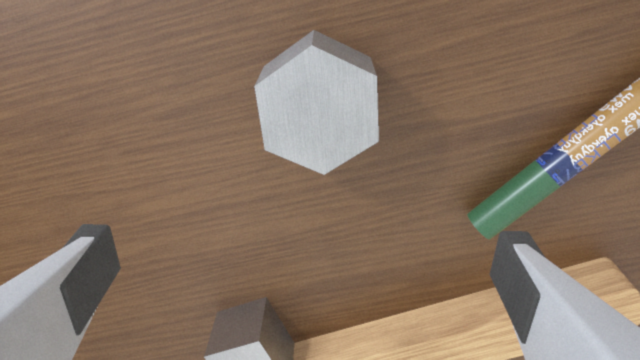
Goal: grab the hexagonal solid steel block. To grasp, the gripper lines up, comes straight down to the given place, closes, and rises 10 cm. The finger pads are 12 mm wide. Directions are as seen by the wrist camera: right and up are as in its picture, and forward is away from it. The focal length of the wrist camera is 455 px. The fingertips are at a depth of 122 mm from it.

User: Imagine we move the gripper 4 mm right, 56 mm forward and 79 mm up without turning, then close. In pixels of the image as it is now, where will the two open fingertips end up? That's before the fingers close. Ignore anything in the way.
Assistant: (190, 25) and (450, 28)

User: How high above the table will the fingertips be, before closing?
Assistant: 10 mm

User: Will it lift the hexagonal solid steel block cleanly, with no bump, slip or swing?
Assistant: No

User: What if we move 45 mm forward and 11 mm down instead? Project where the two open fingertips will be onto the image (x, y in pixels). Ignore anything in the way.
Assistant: (171, 258) and (446, 263)

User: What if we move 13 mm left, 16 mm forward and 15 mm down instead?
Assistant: (96, 290) and (430, 296)
